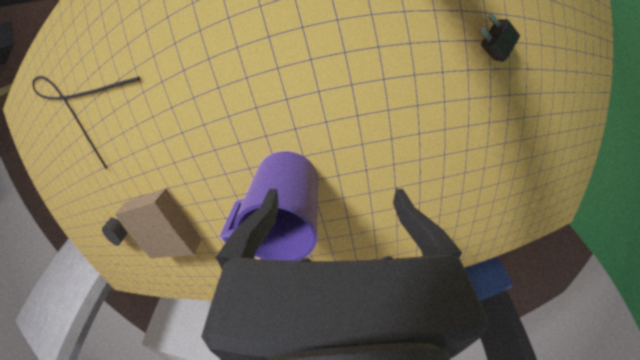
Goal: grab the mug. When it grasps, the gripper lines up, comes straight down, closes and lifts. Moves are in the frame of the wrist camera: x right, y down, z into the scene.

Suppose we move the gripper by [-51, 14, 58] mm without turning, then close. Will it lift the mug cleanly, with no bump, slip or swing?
Yes

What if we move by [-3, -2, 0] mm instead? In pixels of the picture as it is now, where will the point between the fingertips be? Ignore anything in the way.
[332, 194]

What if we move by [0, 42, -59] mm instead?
[344, 297]
